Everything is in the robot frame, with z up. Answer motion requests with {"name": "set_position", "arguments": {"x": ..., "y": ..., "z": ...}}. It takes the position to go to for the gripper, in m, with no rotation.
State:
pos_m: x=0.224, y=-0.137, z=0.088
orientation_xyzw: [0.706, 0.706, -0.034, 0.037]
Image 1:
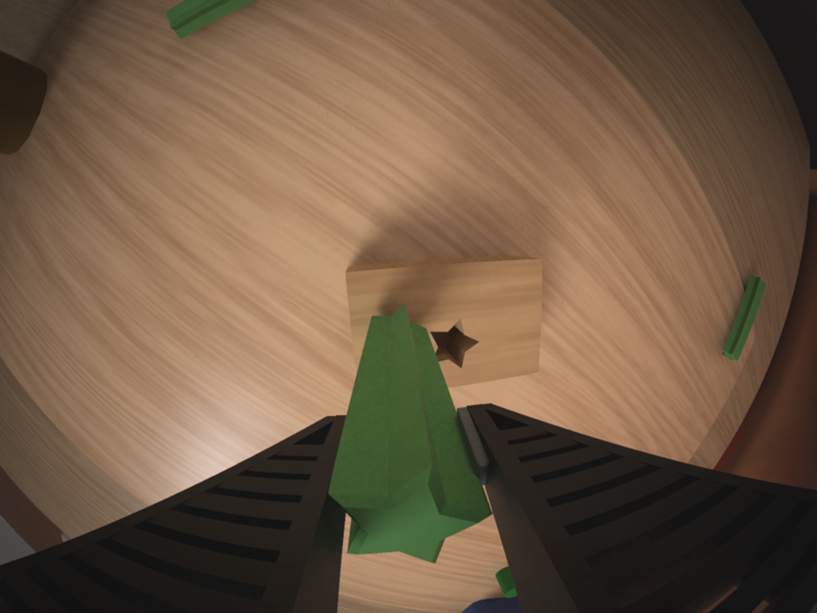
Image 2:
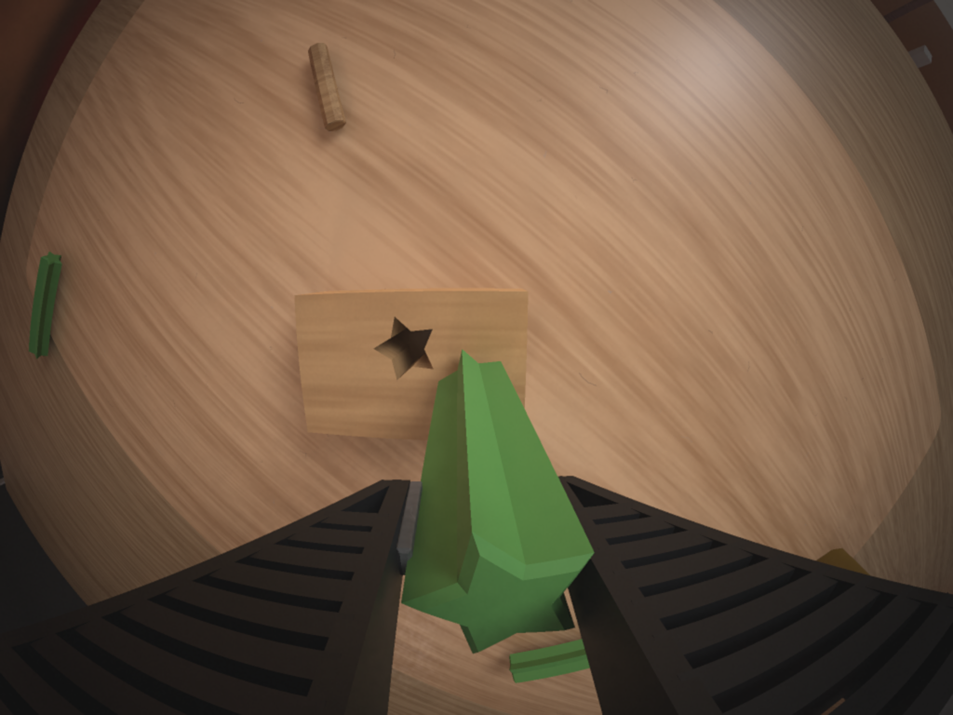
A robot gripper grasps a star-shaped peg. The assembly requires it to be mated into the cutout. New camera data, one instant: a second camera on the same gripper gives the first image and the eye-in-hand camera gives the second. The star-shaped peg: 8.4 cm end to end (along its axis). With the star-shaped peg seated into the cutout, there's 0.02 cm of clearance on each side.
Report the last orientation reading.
[0.706, 0.706, -0.034, 0.037]
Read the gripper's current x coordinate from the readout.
0.224
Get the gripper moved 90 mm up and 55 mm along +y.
{"name": "set_position", "arguments": {"x": 0.224, "y": -0.082, "z": 0.178}}
